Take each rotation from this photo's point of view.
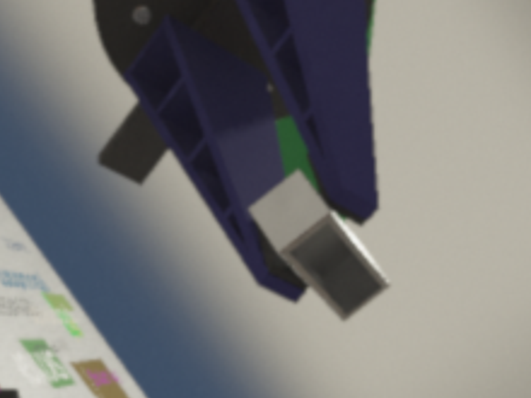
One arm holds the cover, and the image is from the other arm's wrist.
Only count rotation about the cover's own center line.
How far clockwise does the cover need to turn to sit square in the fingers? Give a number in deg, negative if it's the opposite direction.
-21
